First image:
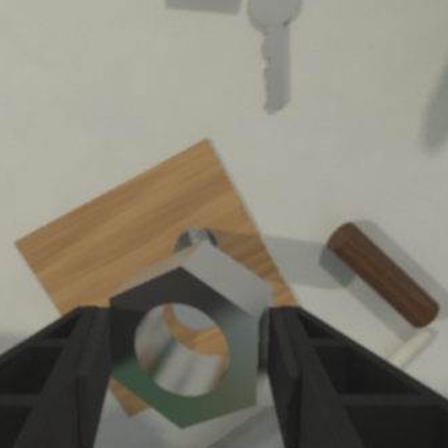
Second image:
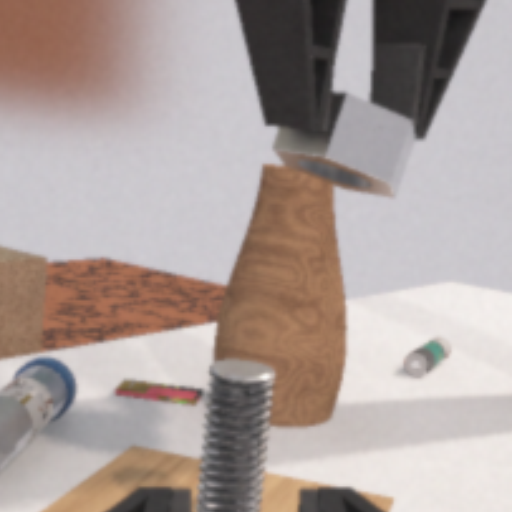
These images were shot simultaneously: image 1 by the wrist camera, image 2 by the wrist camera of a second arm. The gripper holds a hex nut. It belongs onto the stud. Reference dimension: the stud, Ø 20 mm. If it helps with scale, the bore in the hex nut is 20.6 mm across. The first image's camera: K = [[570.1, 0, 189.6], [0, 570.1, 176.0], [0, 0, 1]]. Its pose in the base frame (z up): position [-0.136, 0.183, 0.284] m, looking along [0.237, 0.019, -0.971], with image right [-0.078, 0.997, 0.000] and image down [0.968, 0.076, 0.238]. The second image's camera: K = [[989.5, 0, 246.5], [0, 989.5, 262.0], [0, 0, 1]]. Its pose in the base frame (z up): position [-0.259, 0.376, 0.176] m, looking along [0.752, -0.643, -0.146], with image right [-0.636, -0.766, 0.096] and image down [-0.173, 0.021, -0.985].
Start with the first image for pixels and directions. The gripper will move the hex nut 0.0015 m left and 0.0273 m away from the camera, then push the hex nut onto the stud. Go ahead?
Not yet. Swing the hex nut's rear end 18 degrees right and 2 degrees away from the camera, pivoting on its leading end. Then make that move, and push it straight on.
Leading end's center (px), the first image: (204, 314)
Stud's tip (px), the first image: (198, 305)
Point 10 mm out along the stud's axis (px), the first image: (199, 319)
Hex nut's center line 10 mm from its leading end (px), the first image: (191, 334)
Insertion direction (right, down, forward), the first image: [0.00, -0.24, 0.97]
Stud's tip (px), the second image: (242, 367)
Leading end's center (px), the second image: (334, 174)
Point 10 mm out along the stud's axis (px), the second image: (245, 334)
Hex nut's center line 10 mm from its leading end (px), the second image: (346, 138)
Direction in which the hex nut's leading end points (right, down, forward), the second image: [-0.33, 0.94, -0.06]
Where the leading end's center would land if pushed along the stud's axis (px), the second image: (310, 392)
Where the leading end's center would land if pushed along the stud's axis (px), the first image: (200, 230)

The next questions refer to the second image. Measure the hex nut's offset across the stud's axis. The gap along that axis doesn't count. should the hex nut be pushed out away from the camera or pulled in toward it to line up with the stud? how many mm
pushed out away from the camera, 18.7 mm
